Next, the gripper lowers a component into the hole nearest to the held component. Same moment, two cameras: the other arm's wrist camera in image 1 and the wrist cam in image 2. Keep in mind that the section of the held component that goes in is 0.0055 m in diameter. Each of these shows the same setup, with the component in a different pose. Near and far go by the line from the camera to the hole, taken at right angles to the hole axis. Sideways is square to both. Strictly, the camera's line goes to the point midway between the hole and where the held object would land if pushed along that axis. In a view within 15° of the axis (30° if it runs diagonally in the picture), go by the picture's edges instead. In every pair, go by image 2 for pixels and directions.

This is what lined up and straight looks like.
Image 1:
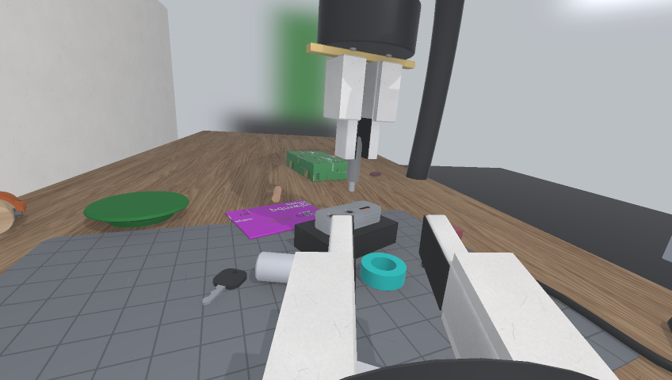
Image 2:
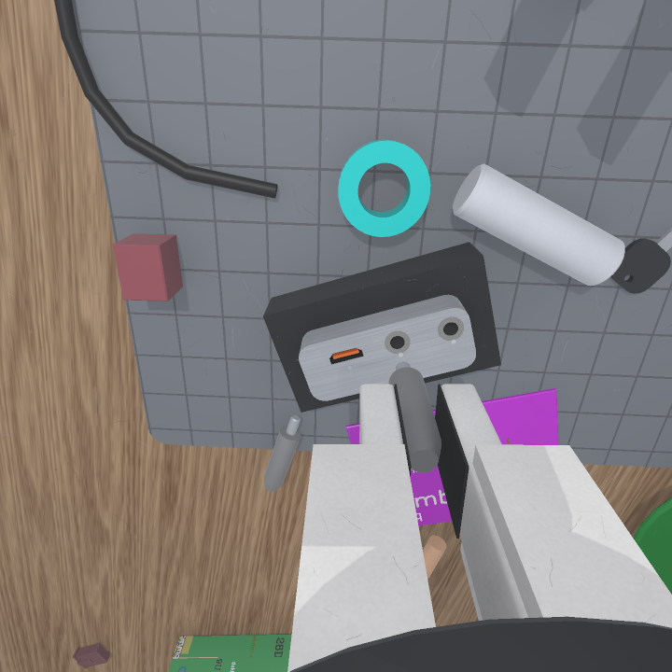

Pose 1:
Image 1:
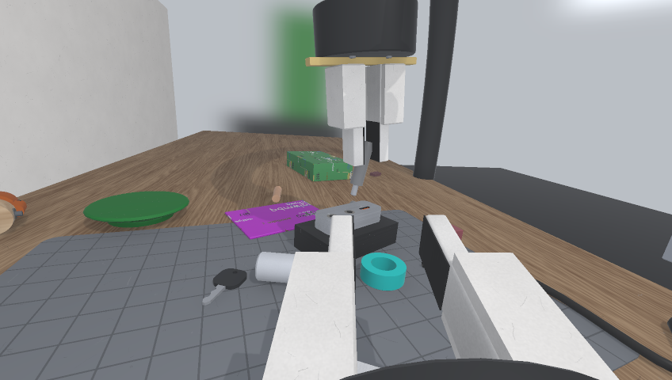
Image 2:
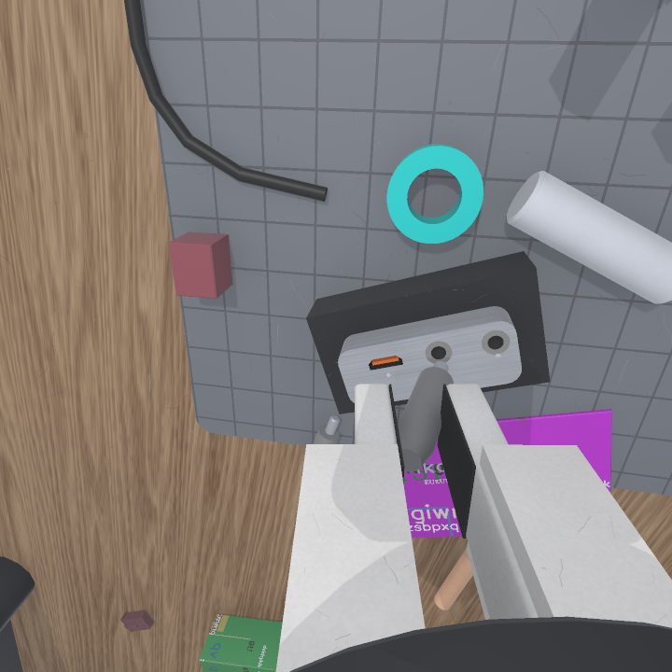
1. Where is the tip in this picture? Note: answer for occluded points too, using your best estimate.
(441,366)
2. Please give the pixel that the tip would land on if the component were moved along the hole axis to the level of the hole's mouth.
(439,344)

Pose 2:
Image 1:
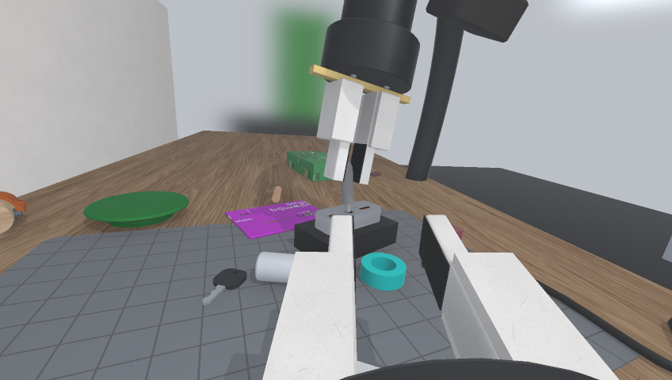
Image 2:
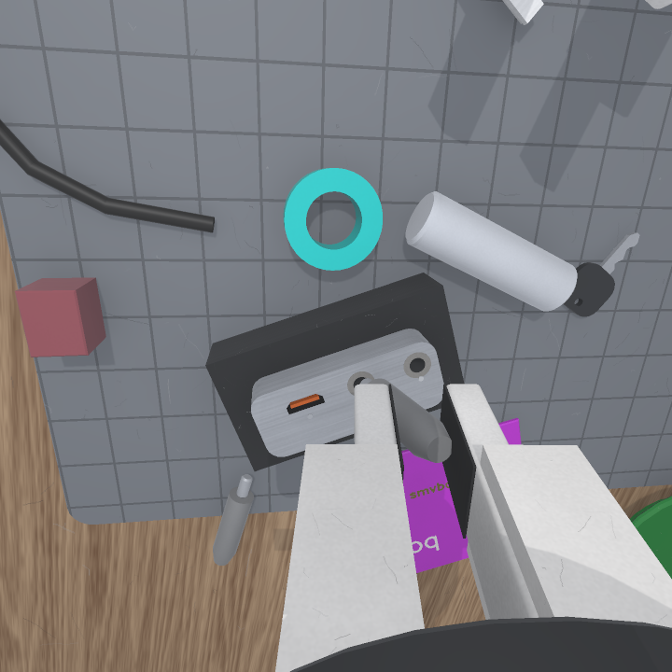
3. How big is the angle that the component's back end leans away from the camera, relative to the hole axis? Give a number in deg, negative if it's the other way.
-1
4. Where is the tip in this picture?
(365,384)
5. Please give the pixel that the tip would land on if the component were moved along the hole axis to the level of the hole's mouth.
(365,383)

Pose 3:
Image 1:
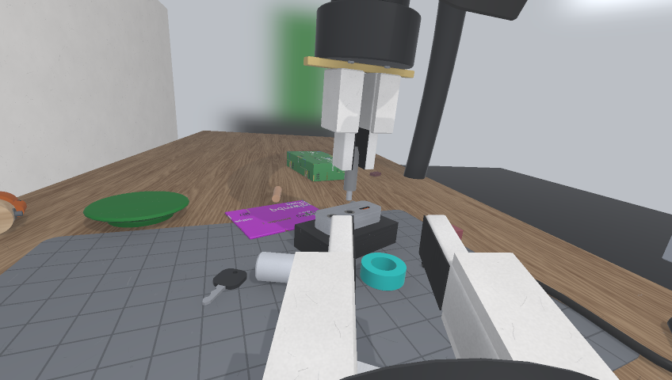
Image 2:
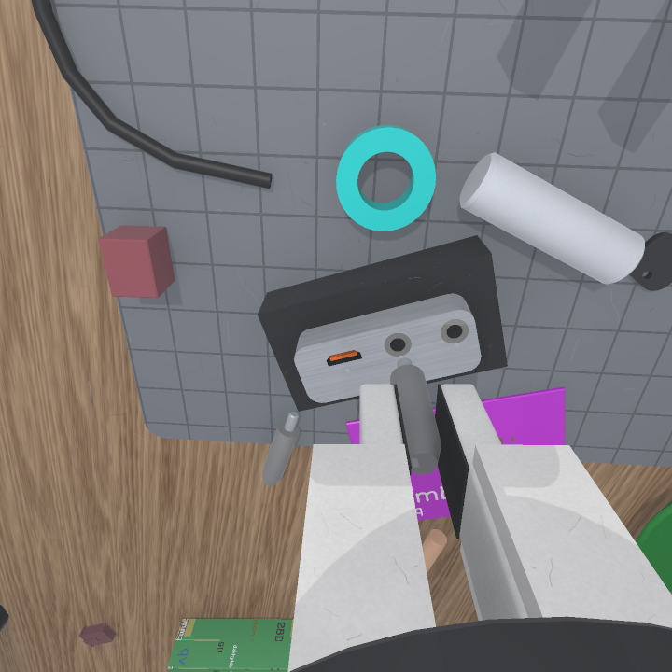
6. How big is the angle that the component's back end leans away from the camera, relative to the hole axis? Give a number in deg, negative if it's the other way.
0
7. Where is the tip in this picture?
(404,362)
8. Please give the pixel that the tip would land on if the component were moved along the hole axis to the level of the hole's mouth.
(401,346)

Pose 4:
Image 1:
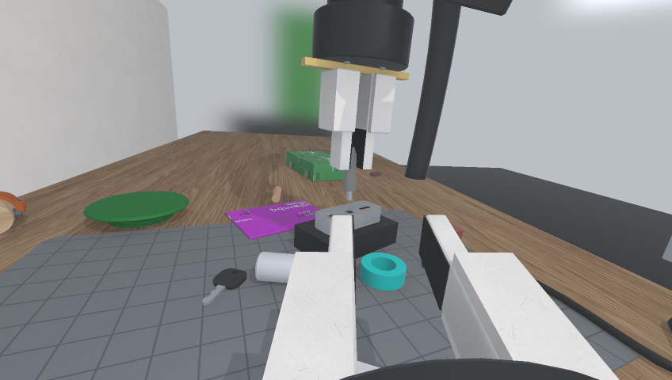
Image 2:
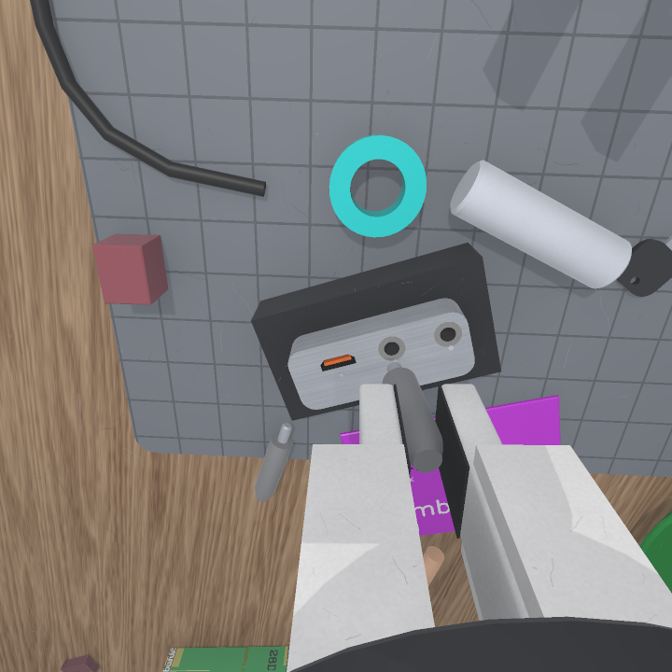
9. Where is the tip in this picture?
(394,367)
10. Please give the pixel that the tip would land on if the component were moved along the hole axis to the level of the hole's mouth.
(391,353)
